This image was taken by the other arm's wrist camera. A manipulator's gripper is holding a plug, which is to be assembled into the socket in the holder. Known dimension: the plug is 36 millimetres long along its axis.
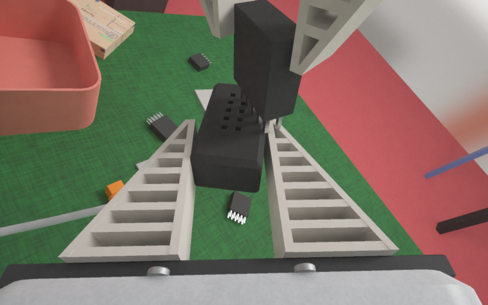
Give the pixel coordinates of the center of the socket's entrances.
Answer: (235, 110)
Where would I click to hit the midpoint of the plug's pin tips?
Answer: (259, 112)
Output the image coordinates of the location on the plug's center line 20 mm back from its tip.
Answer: (264, 66)
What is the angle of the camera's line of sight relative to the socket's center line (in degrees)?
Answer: 52
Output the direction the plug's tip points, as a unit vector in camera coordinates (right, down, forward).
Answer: [-0.02, 0.65, 0.76]
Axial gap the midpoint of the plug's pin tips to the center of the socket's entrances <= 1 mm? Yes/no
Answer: Yes
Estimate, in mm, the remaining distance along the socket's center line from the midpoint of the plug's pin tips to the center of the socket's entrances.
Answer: 1 mm
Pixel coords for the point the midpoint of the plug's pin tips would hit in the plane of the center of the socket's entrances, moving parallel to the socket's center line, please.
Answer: (259, 113)
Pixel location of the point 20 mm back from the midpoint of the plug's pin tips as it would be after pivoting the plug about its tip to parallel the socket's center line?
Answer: (264, 65)
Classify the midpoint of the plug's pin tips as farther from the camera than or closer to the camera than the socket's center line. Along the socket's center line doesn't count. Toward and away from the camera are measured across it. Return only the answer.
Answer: Closer
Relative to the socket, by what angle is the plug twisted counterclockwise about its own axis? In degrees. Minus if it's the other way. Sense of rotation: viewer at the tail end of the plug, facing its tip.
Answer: 30
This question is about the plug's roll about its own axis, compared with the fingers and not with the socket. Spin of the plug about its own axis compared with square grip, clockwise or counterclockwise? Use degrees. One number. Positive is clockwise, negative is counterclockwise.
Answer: 24
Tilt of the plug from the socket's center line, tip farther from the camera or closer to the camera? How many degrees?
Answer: 3 degrees farther
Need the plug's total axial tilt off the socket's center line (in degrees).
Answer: 3
